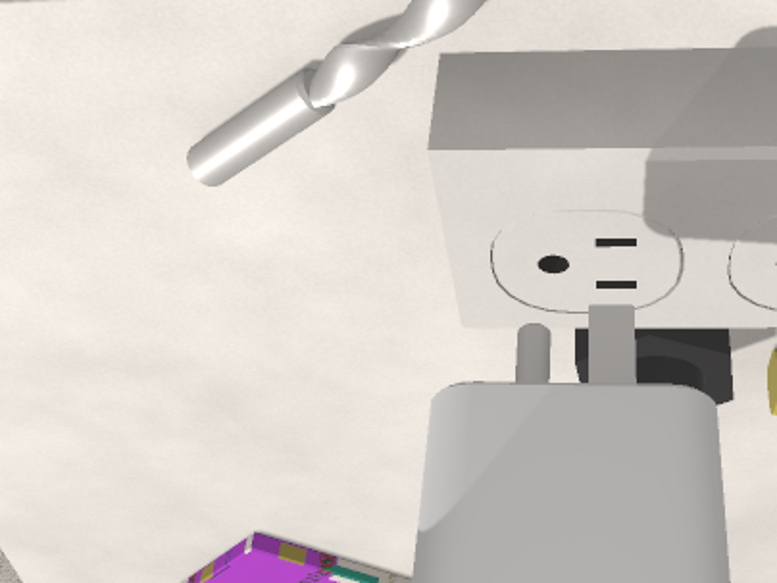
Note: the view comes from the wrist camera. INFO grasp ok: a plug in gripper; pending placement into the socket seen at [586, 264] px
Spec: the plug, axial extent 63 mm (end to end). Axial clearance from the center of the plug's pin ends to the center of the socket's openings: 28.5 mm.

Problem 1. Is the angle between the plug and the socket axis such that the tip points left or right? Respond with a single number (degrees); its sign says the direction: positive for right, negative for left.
0.0

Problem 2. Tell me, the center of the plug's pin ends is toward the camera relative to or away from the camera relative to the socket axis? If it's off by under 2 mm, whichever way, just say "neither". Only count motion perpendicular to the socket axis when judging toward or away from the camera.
Toward

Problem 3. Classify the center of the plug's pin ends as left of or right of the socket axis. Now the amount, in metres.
Left, 0.0017 m

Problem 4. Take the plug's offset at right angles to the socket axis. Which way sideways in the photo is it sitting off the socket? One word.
left

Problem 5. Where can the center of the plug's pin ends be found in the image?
x=575, y=330

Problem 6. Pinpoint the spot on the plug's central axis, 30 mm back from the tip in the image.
x=572, y=535

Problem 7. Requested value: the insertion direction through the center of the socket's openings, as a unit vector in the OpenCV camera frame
[0.03, -0.73, 0.68]

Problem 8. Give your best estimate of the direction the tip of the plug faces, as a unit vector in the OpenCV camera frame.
[0.03, -0.73, 0.68]

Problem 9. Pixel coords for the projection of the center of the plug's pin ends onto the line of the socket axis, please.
x=585, y=412

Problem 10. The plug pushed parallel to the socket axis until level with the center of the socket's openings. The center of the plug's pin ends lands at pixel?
x=577, y=176
